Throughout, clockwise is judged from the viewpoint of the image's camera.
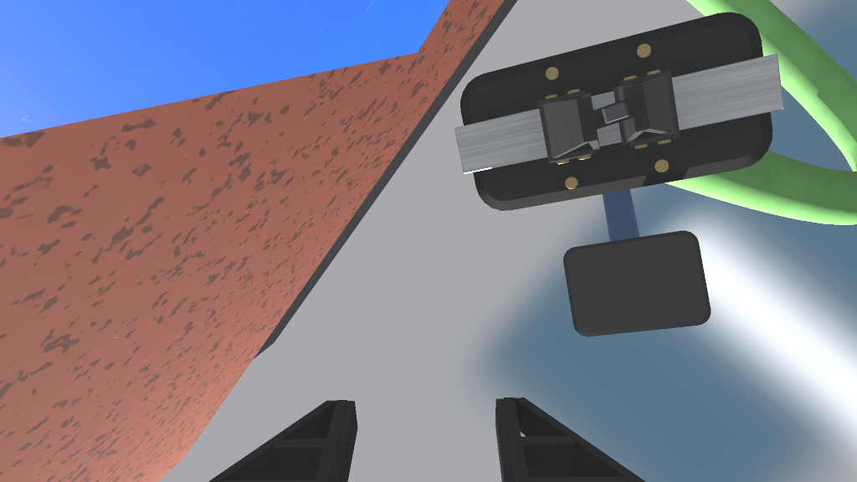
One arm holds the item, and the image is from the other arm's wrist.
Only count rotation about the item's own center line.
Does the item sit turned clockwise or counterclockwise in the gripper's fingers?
Counterclockwise
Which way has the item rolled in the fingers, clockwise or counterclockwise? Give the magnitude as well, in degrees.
7 degrees counterclockwise
